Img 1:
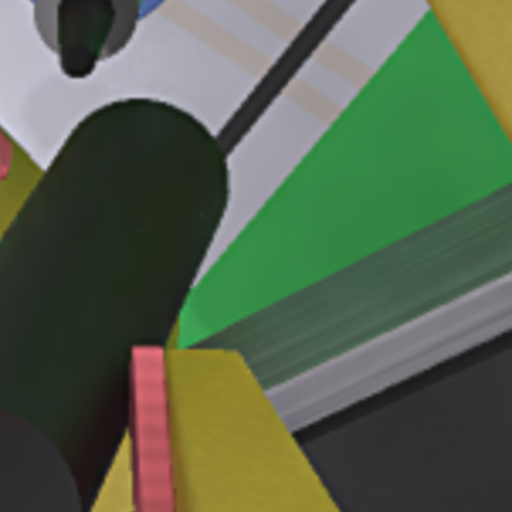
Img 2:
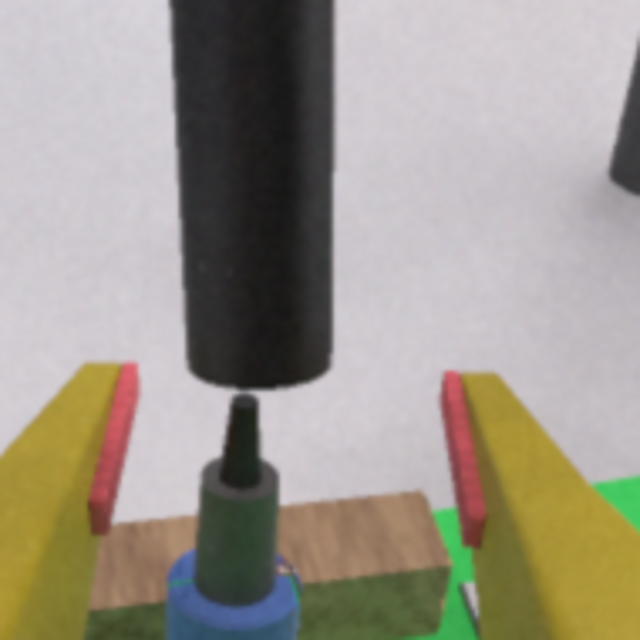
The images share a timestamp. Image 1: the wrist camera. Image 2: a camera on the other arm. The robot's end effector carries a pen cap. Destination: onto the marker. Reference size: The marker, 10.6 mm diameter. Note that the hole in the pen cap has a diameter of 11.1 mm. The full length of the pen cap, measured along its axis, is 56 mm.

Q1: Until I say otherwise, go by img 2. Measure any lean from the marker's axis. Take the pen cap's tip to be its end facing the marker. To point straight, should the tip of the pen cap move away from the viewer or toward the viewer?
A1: away
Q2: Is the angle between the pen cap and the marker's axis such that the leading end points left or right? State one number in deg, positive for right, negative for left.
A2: 5
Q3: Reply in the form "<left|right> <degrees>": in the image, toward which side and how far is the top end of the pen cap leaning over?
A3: left 5
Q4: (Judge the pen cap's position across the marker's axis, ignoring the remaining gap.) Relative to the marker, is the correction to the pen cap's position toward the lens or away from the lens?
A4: Away from the lens
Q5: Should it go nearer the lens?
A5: No
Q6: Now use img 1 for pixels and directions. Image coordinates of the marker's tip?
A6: [77, 61]
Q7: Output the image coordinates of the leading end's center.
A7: [143, 180]
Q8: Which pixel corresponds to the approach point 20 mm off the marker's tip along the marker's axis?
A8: [60, 164]
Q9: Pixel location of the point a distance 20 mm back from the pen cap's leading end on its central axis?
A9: [91, 275]
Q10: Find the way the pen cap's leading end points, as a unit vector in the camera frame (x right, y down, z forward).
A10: [0.30, -0.48, 0.82]
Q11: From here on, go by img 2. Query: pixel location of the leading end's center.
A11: [259, 366]
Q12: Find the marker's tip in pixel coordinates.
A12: [244, 399]
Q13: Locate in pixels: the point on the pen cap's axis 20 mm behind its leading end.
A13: [255, 165]
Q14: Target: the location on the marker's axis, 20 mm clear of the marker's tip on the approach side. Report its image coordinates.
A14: [254, 233]
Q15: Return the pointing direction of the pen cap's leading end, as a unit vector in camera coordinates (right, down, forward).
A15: [0.03, 0.92, 0.39]
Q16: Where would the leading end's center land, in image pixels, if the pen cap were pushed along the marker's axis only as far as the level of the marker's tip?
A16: [254, 443]
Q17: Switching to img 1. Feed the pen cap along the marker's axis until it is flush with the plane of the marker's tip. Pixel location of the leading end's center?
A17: [148, 132]
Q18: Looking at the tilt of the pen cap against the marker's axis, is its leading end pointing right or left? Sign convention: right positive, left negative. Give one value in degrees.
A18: 10
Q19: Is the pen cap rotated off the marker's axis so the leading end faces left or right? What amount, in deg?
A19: 10° right
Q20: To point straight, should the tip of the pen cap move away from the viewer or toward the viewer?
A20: toward
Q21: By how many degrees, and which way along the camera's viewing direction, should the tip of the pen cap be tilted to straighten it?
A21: 4° toward the camera
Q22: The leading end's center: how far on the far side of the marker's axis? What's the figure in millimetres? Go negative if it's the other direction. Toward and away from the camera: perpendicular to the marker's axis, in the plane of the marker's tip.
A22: 5.9
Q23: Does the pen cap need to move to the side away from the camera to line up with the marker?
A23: No
